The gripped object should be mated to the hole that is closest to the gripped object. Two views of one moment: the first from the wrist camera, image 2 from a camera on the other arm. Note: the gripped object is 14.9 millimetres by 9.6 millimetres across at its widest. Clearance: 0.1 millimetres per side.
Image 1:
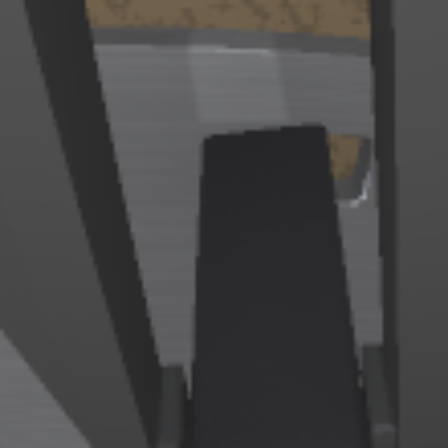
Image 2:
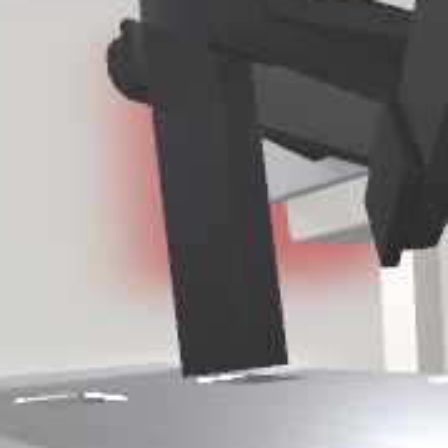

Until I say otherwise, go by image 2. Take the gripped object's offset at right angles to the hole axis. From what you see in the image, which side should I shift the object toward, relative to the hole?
The right
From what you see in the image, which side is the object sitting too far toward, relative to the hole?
The left
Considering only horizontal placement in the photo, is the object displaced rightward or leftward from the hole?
It's displaced leftward.
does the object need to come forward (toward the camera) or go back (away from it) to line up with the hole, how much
forward, 5 mm
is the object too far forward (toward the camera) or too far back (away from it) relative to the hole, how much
too far back, 5 mm
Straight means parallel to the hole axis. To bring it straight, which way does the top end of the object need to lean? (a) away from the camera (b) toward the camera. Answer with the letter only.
b
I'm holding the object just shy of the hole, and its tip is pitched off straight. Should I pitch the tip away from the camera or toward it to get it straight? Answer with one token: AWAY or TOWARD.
AWAY
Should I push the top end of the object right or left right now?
Right
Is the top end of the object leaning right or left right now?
Left
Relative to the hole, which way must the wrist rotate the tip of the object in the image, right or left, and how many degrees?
Left, 3 degrees
